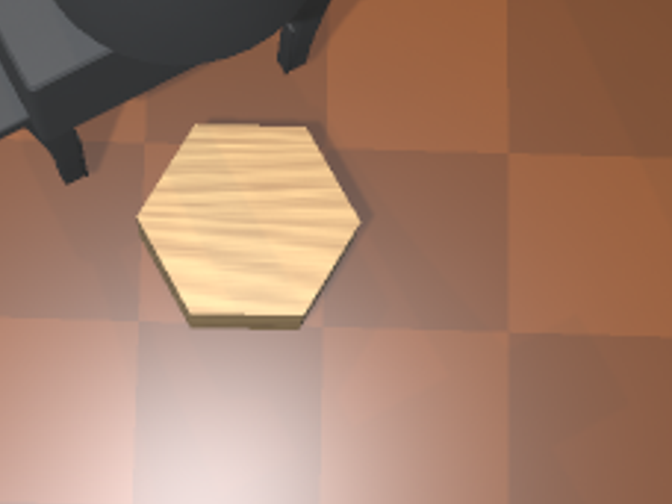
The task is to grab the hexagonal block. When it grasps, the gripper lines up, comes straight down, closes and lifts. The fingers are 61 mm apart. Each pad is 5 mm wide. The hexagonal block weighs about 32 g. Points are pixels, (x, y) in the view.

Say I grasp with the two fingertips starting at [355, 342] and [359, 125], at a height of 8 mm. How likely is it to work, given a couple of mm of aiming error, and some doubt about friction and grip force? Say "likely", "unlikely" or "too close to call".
unlikely
